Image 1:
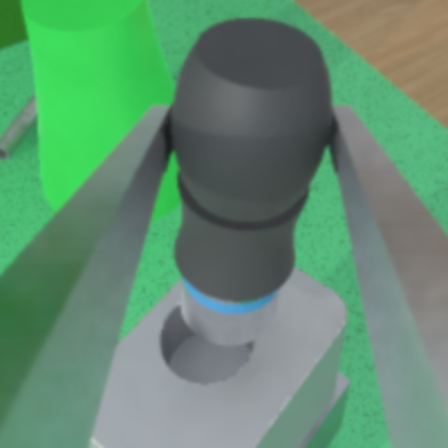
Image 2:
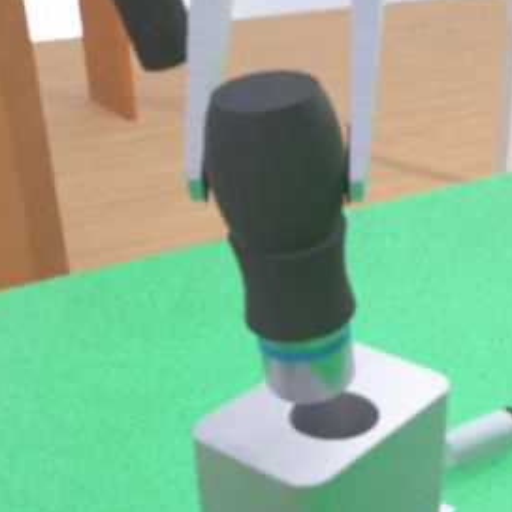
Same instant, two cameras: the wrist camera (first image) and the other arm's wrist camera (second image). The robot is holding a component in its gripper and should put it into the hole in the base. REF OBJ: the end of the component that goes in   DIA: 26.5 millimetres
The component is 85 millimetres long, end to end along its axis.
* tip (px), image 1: (228, 305)
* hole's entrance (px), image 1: (207, 335)
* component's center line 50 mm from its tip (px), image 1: (244, 175)
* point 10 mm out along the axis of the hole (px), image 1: (205, 318)
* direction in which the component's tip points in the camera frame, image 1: [-0.11, 0.78, 0.61]
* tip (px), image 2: (311, 376)
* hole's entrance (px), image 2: (333, 414)
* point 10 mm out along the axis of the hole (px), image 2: (333, 385)
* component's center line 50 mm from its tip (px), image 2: (286, 223)
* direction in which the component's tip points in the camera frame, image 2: [0.10, 0.78, 0.62]
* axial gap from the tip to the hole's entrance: 13.9 mm
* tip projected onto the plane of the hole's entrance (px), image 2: (311, 417)
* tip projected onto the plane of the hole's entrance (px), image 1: (229, 330)
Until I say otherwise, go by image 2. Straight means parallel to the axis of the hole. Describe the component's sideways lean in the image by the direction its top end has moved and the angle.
Left, 6°
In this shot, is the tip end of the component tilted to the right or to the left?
It's tilted to the right.
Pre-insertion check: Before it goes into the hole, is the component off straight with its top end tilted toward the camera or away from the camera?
Its top end is tilted 7° toward the camera.
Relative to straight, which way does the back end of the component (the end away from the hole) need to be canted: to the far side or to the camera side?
Far side
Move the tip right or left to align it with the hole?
right
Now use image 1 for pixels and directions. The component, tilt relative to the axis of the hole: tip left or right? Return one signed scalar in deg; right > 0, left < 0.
-7
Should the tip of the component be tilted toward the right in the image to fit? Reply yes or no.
yes
